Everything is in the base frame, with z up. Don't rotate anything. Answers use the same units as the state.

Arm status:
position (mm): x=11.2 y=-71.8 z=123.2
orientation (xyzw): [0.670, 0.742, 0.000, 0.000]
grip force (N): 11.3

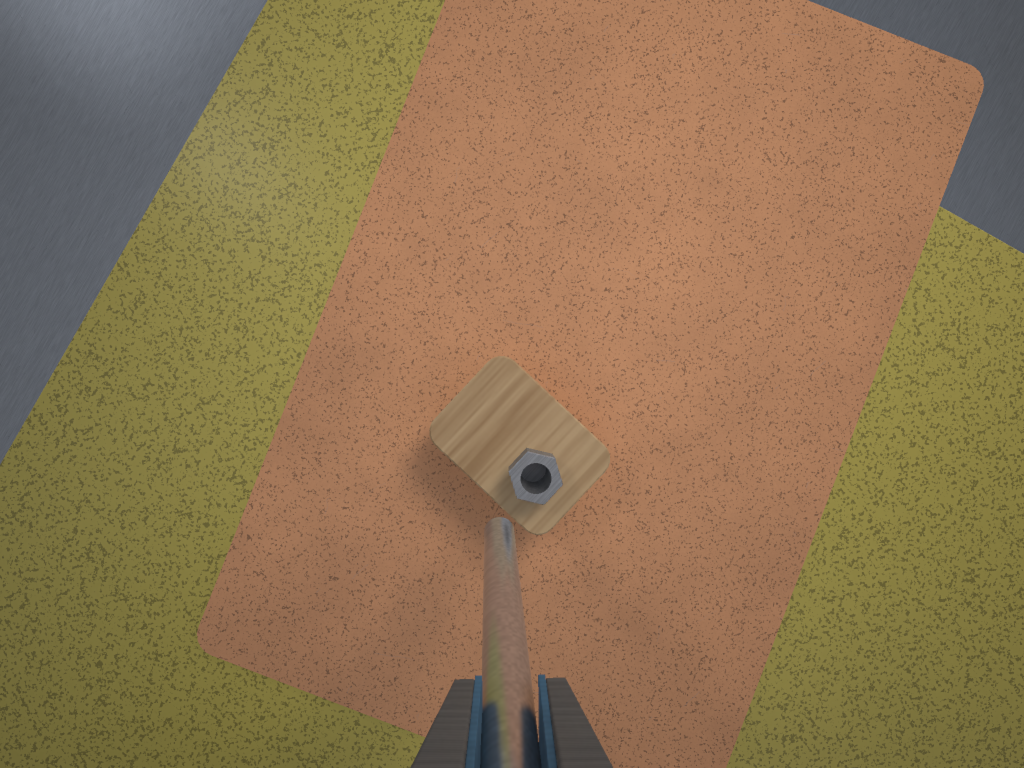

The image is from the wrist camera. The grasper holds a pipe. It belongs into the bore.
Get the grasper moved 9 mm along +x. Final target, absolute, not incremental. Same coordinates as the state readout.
x=20.2 y=-71.8 z=123.2
